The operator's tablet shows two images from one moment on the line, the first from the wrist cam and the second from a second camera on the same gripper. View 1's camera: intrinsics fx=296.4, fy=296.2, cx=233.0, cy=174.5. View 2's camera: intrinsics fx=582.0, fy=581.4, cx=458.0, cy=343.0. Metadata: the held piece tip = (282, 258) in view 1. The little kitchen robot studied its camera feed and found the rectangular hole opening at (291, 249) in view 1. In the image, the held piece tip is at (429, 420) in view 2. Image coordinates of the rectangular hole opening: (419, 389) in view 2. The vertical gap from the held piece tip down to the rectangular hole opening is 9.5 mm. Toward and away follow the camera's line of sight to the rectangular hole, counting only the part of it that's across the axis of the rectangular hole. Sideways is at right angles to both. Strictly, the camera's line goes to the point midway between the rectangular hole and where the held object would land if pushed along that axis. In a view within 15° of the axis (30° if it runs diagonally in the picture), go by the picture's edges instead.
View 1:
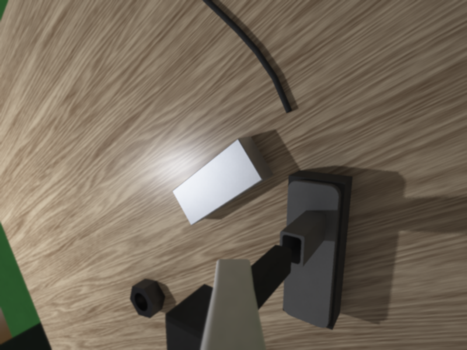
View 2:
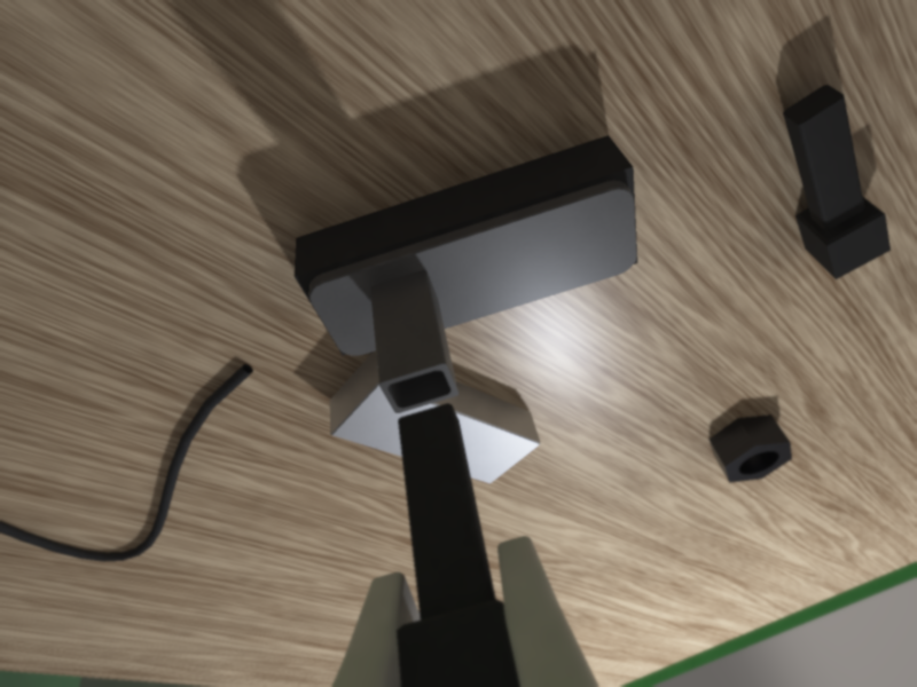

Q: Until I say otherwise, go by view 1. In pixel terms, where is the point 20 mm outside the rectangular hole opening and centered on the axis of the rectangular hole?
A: (273, 267)

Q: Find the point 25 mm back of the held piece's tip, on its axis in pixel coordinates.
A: (257, 284)

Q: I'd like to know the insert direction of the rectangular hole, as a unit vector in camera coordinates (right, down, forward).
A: [0.55, -0.19, 0.82]

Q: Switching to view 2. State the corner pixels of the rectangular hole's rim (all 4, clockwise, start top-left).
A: (385, 385), (441, 368), (452, 393), (399, 409)

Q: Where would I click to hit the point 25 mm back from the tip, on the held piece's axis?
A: (444, 518)

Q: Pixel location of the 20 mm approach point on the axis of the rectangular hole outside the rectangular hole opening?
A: (430, 458)

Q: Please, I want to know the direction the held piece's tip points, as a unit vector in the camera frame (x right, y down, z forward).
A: [-0.16, -0.70, 0.70]

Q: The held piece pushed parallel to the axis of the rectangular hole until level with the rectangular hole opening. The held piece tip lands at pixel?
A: (423, 389)

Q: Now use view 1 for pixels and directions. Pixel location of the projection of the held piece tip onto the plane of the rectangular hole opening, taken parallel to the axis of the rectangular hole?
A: (290, 250)

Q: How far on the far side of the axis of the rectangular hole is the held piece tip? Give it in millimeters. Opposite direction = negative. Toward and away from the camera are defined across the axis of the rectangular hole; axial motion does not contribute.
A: 1.0

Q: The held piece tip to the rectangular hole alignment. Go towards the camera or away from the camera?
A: towards

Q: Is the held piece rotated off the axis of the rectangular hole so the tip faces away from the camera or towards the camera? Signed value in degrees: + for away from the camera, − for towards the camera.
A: 0
